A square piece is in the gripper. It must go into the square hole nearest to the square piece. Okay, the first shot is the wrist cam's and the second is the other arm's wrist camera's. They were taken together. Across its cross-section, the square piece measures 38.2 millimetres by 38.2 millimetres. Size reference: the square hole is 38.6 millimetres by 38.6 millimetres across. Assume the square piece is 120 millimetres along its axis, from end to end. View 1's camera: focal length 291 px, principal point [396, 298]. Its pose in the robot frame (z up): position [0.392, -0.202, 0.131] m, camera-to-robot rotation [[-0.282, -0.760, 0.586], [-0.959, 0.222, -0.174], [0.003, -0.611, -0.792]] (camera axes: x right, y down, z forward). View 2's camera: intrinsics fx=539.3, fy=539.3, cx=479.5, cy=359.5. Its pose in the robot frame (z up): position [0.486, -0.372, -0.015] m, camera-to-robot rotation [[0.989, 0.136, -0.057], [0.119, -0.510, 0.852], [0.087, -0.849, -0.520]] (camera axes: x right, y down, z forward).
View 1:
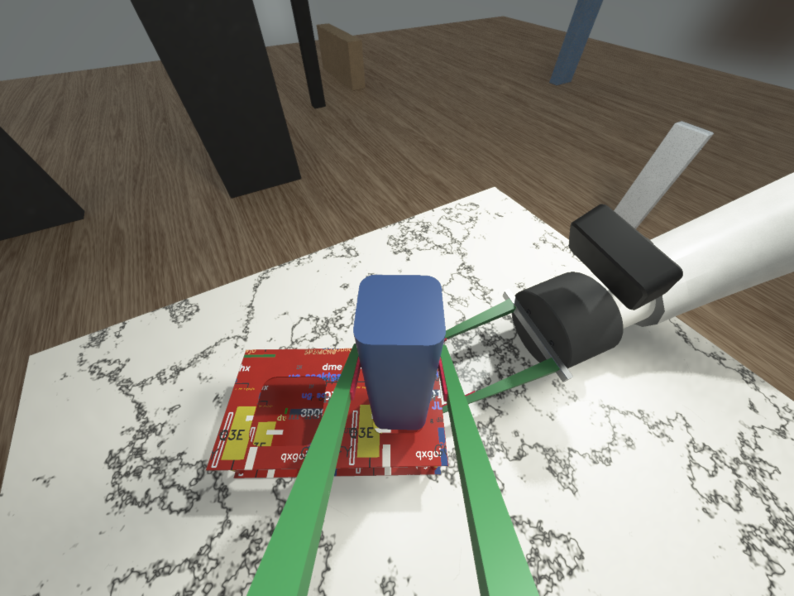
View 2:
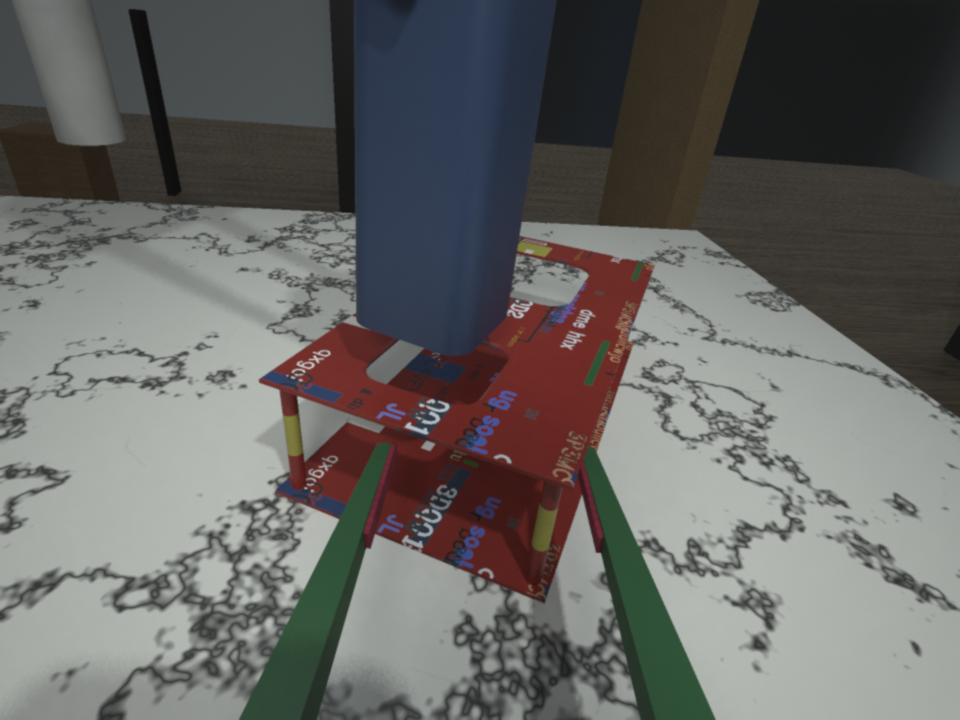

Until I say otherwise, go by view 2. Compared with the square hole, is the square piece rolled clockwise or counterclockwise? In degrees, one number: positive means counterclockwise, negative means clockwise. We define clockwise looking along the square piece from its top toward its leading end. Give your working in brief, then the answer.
Across its leading end, its midline runs from [382, 298] to [490, 333]
Matched to the square hole, that would run from [380, 299] to [491, 332]
So it's rolled about 2° clockwise
Answer: -2

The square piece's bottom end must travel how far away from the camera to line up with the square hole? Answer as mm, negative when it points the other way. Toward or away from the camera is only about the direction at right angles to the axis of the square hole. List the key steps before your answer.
View 2: leading end at [434, 315], square hole at [440, 360]
View 1: leading end at [399, 402], square hole at [397, 407]
Let g be the gap along the axis, d the offset away from view 2's camera, and s the offset to the right in view 2
s ≈ -2.5 mm
In view 2 it looks 13.8 mm out along the axis: 0.85 g + 0.53 d = 13.8
In view 1 it looks 1.7 mm across the axis (right is positive): -0.9 d - 0.44 s = 1.7
Solving: g = 16.7 mm, d = -0.7 mm
Answer: +0.7

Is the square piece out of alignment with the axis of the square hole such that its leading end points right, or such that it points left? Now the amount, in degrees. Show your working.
Leading end at [434, 315]
50 mm back along its center line: [448, 145]
If it were straight, that would be at [442, 144]
The difference has a component of 5.2 px right
At about 3.85 px/mm, that's 5.2 / 3.85 = 1.4 mm
Its top leans asin(1.4 / 50) = 2° that way, so its leading end points left
Answer: 2° left

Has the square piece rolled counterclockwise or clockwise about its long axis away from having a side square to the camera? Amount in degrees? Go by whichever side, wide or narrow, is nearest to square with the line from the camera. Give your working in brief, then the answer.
Across its leading end, its midline runs from [382, 298] to [490, 333]
Square to the camera, that would run from [372, 310] to [495, 320]
So it's rolled about 27° clockwise
Answer: 27° clockwise
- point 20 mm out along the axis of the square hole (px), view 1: [397, 398]
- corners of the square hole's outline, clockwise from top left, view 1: [374, 384], [419, 383], [423, 432], [372, 433]
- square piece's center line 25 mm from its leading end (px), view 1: [399, 390]
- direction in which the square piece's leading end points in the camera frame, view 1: [0.01, 0.63, 0.78]
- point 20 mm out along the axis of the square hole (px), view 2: [443, 305]
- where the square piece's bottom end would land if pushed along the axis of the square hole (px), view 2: [432, 361]
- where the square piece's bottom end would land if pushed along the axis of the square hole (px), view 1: [399, 409]

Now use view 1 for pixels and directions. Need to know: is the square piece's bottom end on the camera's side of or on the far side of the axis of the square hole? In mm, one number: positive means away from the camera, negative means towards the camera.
-1.9
